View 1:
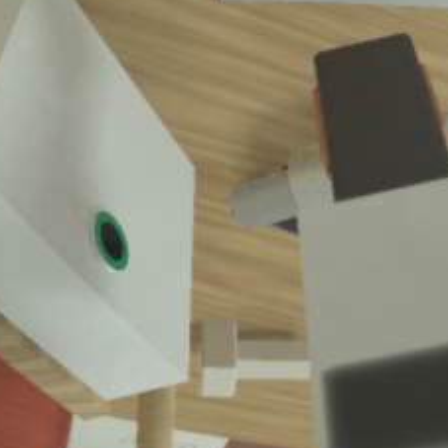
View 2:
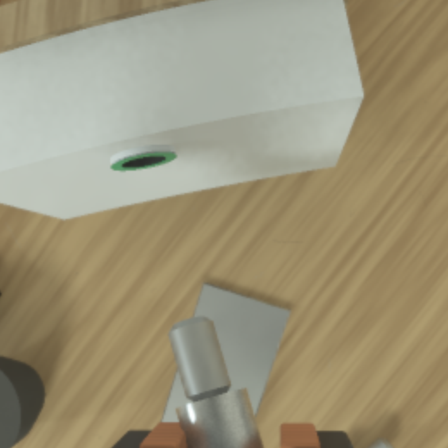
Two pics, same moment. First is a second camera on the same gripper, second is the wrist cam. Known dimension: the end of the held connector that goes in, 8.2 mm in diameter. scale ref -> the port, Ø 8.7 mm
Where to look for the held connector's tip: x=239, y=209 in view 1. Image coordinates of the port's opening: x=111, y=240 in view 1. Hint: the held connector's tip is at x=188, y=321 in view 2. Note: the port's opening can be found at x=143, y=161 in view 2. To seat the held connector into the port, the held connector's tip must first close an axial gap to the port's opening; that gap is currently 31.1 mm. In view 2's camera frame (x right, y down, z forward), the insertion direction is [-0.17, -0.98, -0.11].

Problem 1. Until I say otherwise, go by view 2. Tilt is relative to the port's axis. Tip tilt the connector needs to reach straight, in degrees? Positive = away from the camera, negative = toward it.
-9.9°

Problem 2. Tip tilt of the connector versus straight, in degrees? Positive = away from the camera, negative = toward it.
+9.9°

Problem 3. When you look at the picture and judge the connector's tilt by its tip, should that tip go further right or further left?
The tip should go further right.

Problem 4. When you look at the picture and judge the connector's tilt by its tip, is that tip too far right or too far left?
The tip is too far left.

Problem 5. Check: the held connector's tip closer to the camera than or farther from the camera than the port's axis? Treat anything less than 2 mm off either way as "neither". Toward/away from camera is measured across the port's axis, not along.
Closer

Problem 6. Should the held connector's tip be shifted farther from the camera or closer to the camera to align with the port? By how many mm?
Farther, 9 mm

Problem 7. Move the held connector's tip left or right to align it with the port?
Left

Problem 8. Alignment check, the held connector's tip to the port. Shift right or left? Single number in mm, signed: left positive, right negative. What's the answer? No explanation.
3

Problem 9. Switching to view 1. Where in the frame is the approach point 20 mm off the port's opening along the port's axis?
x=197, y=211

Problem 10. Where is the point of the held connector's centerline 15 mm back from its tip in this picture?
x=312, y=185

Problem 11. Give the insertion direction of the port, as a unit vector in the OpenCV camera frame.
[-0.90, 0.34, 0.25]

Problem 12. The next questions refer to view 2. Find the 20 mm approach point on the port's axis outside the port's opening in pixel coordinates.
x=161, y=264

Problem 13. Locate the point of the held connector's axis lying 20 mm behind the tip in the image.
x=220, y=431

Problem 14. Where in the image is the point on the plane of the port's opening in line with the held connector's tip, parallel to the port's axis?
x=158, y=148

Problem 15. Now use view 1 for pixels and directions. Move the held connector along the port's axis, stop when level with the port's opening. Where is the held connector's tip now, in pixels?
x=95, y=259

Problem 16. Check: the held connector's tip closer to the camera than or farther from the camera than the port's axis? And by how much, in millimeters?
Closer, 9 mm

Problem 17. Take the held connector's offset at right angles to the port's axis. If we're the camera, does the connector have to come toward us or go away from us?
away from us

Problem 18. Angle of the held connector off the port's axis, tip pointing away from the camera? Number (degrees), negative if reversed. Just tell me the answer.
11.1
